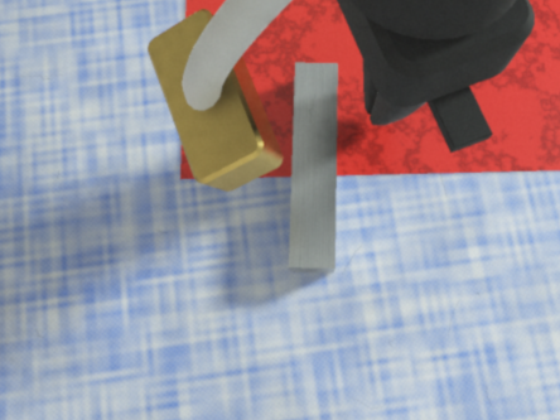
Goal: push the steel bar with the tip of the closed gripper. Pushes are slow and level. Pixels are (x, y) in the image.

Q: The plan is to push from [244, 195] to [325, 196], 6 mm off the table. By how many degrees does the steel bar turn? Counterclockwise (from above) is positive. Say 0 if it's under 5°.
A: 28
